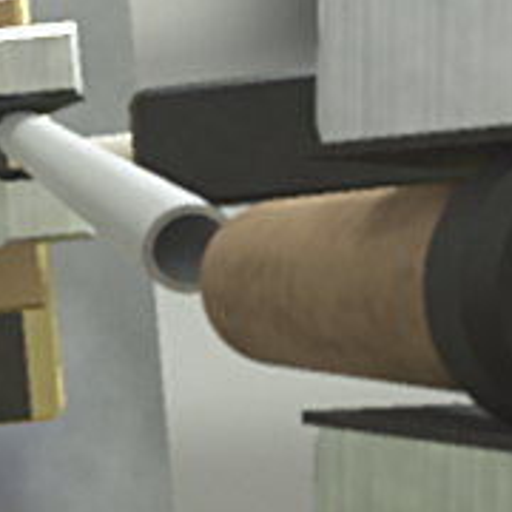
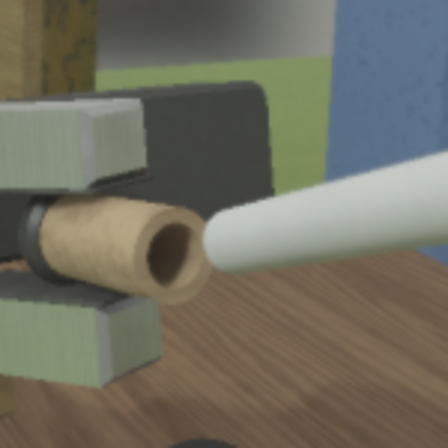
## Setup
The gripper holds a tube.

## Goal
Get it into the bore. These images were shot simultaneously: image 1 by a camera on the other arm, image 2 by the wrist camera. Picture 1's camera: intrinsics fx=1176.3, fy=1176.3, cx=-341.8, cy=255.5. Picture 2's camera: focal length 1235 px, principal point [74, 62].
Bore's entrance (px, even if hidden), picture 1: [281, 283]
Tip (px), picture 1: [191, 249]
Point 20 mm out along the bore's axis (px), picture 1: [152, 281]
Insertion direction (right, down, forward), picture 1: [0.02, -0.01, -1.00]
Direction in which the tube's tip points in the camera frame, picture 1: [-0.15, 0.20, -0.97]
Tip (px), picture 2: [233, 241]
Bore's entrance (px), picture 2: [174, 255]
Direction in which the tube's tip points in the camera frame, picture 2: [-0.30, 0.22, 0.93]
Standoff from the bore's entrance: 10.2 mm
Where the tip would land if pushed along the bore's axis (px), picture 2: [182, 232]
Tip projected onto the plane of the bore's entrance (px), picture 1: [261, 246]
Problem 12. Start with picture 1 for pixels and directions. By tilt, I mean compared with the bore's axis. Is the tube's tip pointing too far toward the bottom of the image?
Yes
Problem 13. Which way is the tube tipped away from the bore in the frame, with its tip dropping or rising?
dropping
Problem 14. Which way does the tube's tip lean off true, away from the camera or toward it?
Toward
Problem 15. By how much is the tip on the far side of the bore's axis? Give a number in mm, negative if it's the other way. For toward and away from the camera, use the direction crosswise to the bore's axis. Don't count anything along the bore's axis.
-1.4
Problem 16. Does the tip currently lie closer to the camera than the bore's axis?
Yes
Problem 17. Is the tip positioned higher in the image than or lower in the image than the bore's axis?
Higher
